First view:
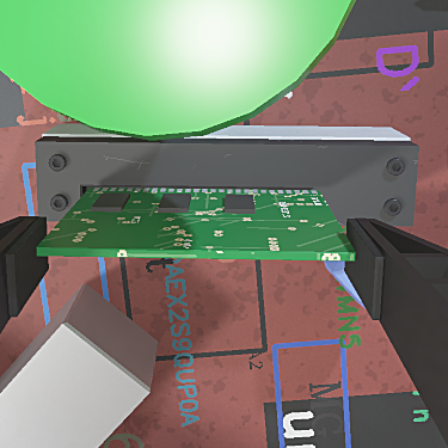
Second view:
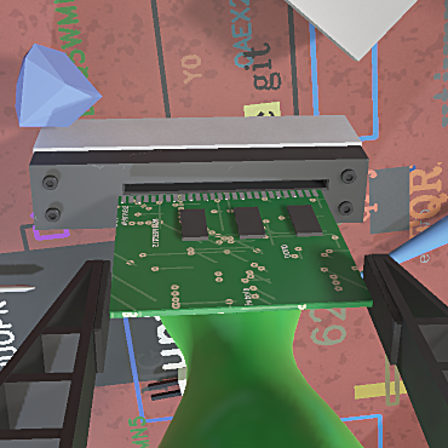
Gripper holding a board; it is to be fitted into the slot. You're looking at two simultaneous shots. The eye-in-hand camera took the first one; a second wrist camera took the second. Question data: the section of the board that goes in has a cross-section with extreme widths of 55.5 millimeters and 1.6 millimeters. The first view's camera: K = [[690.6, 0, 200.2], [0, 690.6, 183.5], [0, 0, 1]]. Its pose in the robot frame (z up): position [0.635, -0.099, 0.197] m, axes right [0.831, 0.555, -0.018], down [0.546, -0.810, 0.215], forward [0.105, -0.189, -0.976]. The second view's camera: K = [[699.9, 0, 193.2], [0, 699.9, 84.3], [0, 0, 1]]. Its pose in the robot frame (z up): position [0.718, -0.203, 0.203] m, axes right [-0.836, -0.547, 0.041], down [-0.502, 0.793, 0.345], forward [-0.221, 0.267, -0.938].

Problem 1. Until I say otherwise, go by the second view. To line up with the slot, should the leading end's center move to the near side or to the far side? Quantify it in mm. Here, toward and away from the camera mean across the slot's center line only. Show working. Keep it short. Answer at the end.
The second view: leading end at (220, 194), slot at (226, 186)
The first view: leading end at (203, 191), slot at (196, 193)
Let g be the gap along the axis, d the offset away from the second view's camera, and s the offset to the right in the second view
s ≈ -2.0 mm
In the second view it looks 1.9 mm out along the axis: 0.48 g + 0.88 d + 0.01 s = 1.9
In the first view it looks -0.5 mm out along the axis: 0.23 g - 0.94 d + 0.25 s = -0.5
Solving: g = 2.8 mm, d = 0.7 mm
So: 0.7 mm to the near side
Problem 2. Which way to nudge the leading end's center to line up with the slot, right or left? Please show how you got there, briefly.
Leading end at (220, 194), slot at (226, 186)
Gap along the axis ≈ 2.7 mm
Pushed straight in, it lands at (219, 190)
Its miss has a component of 7.2 px left
Scale that way ≈ 3.6 px/mm
Offset = 7.2 / 3.6 = 2.0 mm
So: right
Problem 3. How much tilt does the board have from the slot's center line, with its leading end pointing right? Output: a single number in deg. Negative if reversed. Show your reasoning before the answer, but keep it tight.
Leading end at (220, 194)
30 mm back along its center line: (232, 258)
If it were straight, that would be at (230, 258)
The difference has a component of 2.4 px right
At about 4.27 px/mm, that's 2.4 / 4.27 = 0.6 mm
Its rear end leans asin(0.6 / 30) = 1° that way, so its leading end points left
So: -1
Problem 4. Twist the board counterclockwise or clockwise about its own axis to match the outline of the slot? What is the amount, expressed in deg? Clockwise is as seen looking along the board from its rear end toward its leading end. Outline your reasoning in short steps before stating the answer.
Across its leading end, its midline runs from (121, 198) to (317, 191)
Matched to the slot, that would run from (121, 197) to (317, 191)
So it's rolled about 0°
So: 0°
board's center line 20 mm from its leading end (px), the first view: (200, 212)
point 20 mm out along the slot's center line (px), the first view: (194, 214)
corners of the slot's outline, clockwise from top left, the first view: (82, 186), (311, 189), (310, 199), (82, 196)
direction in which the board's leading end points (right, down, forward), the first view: [0.04, -0.21, 0.98]
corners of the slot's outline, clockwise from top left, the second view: (124, 185), (327, 180), (326, 188), (124, 193)
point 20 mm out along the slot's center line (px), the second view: (233, 225)
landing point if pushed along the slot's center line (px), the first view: (204, 189)
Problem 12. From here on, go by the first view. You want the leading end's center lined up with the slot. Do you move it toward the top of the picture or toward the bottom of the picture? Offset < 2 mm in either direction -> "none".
none
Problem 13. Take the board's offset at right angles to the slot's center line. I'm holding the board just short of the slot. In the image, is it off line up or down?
up
